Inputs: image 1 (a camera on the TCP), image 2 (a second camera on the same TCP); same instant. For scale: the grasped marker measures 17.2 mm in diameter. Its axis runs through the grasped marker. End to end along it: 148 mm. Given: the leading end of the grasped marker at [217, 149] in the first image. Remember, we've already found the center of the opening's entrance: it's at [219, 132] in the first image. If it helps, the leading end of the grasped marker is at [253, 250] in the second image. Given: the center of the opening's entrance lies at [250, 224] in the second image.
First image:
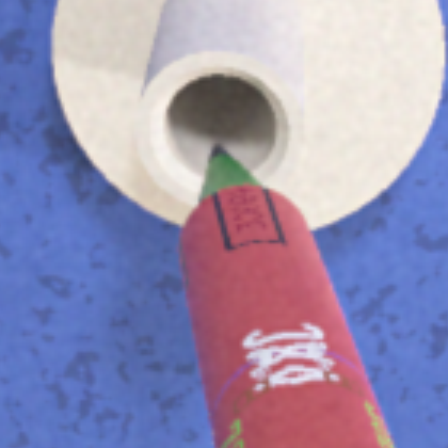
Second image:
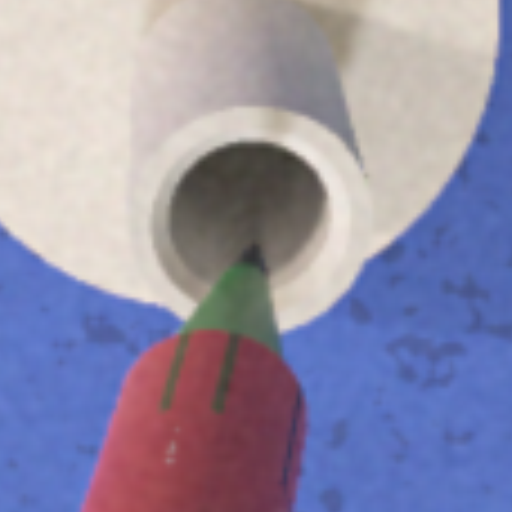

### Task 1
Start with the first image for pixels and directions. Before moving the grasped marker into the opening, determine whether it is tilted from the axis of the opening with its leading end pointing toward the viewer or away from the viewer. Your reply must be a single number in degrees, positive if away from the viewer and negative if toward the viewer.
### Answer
3.7

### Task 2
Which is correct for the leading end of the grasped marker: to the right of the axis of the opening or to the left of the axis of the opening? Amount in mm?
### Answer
left, 0.1 mm

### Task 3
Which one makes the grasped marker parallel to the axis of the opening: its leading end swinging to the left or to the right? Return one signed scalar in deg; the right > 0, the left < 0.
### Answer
7.5

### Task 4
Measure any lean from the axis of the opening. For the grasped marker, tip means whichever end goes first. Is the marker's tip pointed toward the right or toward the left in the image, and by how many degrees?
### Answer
Toward the left, 7.5°
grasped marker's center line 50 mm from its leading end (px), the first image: [256, 286]
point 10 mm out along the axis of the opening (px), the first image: [217, 157]
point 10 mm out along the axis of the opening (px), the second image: [254, 258]
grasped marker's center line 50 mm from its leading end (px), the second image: [196, 480]
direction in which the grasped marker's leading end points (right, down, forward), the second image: [0.17, -0.53, 0.83]
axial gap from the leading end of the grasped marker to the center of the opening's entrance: 7.4 mm
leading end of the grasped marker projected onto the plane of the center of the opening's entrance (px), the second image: [250, 226]
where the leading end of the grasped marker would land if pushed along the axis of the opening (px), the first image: [219, 131]

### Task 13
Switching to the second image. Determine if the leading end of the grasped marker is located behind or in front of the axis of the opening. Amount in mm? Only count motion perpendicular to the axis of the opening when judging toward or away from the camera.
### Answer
behind, 0.2 mm
